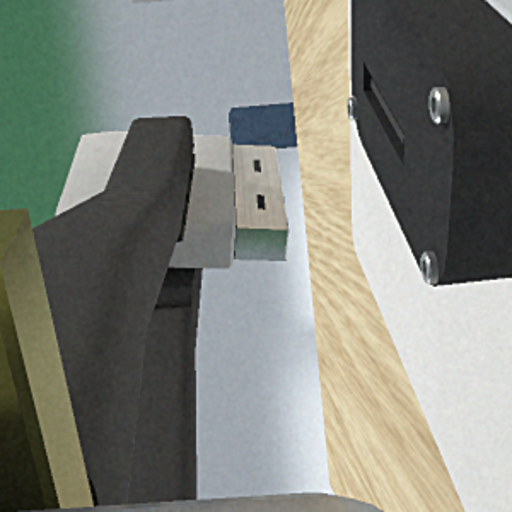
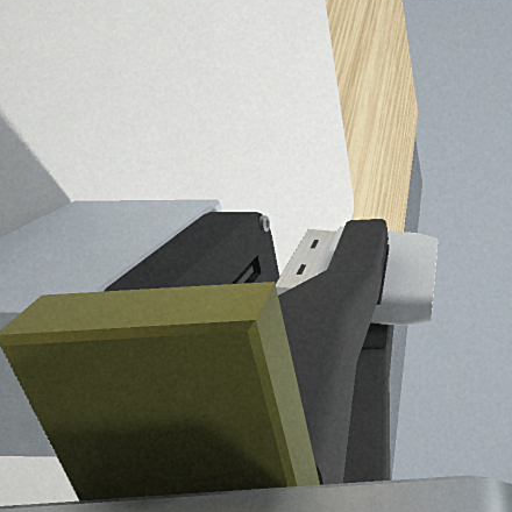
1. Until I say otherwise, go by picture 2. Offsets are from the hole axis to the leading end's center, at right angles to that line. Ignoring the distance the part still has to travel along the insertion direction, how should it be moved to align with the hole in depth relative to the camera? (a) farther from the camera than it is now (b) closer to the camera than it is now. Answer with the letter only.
a
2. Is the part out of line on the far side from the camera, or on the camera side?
On the camera side, 13.2 mm.
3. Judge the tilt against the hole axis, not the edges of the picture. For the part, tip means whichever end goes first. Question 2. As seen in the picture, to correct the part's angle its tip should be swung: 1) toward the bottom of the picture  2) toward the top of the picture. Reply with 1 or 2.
1
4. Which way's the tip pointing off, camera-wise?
Toward the camera.
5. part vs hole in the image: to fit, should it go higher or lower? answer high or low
low
